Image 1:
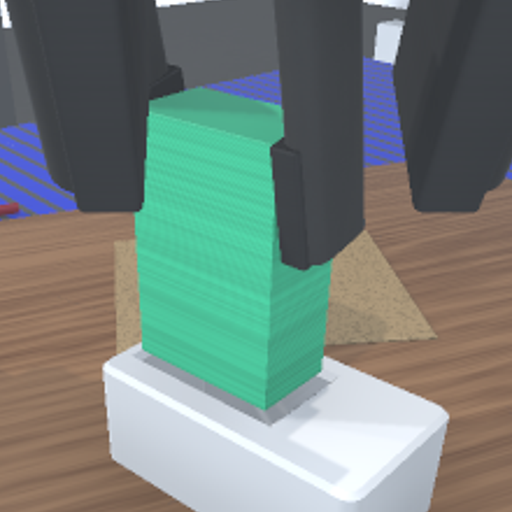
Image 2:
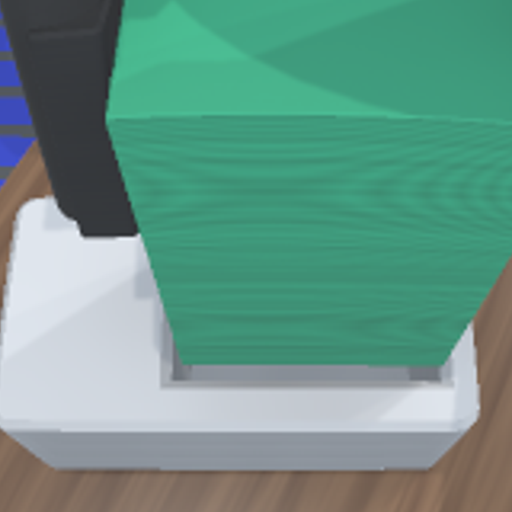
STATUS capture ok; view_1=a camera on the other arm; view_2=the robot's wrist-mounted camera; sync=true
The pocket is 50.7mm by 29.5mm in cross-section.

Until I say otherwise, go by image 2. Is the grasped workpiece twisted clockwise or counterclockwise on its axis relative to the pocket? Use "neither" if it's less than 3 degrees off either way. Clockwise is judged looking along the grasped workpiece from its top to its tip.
neither
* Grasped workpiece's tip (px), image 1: (230, 361)
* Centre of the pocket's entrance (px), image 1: (233, 365)
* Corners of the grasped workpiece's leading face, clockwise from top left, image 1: (142, 350), (201, 318), (321, 372), (264, 412)
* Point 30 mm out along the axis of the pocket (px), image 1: (235, 275)
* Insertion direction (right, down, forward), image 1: [0.00, 0.81, 0.58]
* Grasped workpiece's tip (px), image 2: (312, 298)
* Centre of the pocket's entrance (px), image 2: (306, 304)
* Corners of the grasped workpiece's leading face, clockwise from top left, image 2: (188, 237), (431, 239), (442, 366), (182, 365)
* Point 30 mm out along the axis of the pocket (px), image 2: (314, 225)
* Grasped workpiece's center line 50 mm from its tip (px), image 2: (331, 141)
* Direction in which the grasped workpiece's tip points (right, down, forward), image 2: [0.00, 0.27, 0.96]
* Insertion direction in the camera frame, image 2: [0.00, 0.27, 0.96]
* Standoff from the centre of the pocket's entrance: 1.4 mm
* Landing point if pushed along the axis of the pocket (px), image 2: (312, 301)
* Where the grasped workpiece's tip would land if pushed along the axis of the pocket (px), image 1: (230, 365)
